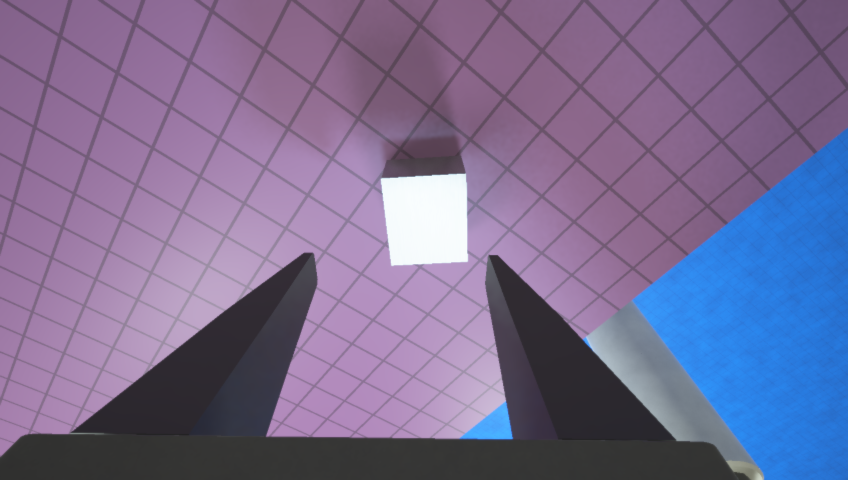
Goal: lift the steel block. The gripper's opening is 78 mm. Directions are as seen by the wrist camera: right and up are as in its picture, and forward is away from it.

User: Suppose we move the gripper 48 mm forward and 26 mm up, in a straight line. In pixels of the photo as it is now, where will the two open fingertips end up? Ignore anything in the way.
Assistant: (339, 216) and (473, 218)

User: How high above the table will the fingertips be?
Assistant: 43 mm

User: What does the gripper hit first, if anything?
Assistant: Nothing

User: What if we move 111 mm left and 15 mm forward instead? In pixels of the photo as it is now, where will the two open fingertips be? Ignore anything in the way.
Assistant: (101, 265) and (258, 267)
